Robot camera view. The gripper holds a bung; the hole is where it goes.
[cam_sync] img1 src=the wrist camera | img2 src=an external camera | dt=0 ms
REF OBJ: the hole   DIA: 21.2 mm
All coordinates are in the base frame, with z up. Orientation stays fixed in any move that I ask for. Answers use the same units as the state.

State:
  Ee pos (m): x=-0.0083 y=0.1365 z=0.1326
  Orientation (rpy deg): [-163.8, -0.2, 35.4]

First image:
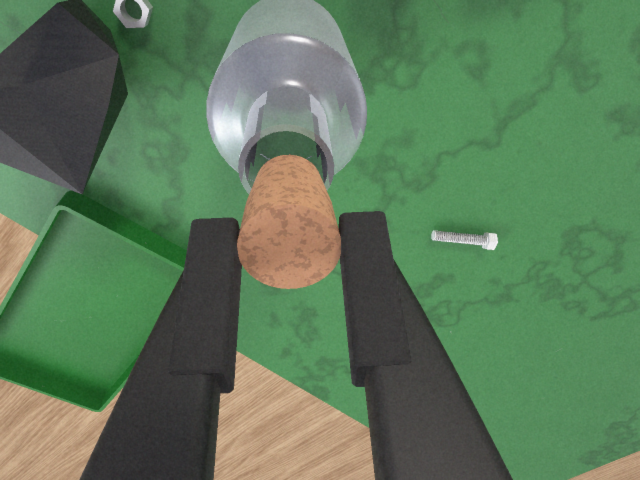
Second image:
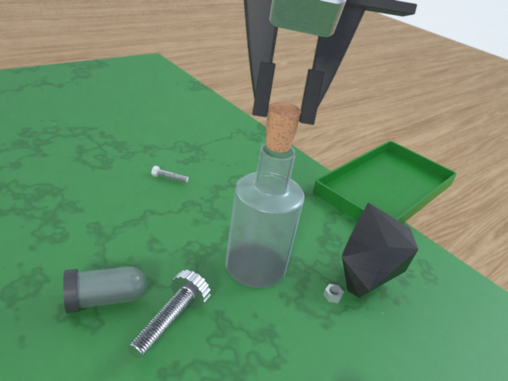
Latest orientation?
[-163.8, -0.2, 35.4]
